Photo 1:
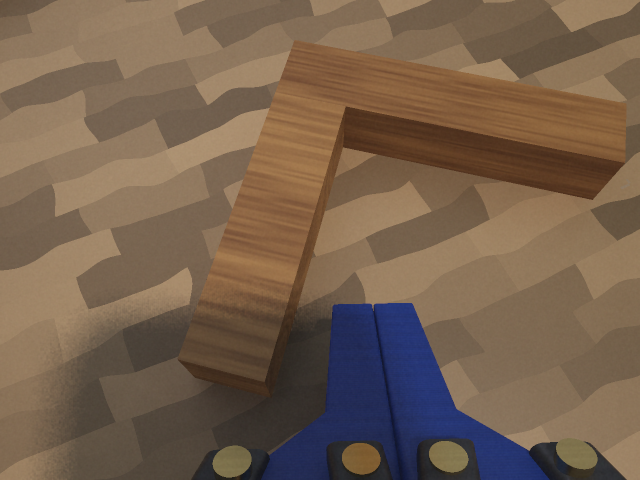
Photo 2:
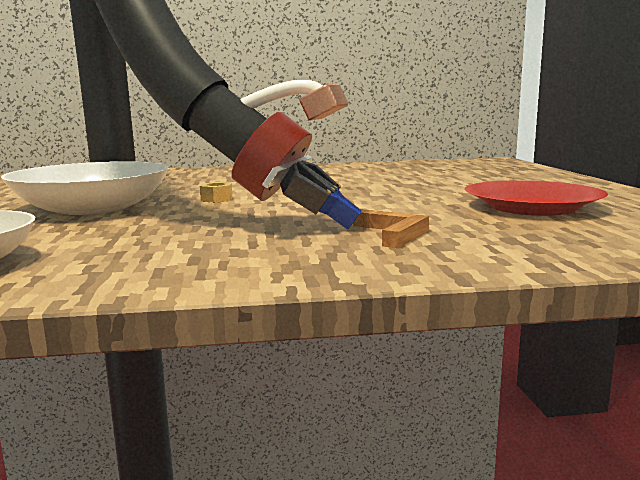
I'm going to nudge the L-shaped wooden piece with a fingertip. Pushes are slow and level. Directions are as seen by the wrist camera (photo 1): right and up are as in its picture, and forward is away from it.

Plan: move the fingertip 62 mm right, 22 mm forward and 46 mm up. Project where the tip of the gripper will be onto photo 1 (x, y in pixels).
(639, 124)

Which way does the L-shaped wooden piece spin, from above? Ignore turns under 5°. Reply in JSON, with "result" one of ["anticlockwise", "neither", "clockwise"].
{"result": "anticlockwise"}

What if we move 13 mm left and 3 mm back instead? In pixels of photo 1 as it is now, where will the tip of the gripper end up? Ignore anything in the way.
(299, 353)

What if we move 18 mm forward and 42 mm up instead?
(363, 139)

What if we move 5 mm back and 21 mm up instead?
(373, 234)

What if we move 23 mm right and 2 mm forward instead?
(493, 348)
